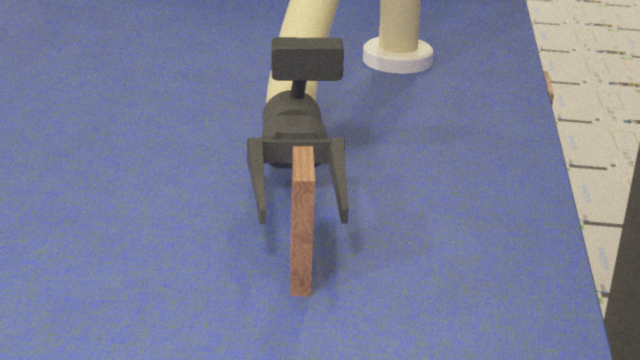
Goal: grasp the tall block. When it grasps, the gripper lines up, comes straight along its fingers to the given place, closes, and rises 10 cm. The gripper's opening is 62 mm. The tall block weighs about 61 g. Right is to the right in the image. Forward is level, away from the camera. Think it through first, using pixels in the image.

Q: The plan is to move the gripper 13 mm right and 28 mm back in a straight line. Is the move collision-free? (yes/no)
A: Path of the gripper's tip: (303, 216) to (319, 234)
Height above the table: 49 mm to 49 mm
Nothing is in the way.
Answer: yes
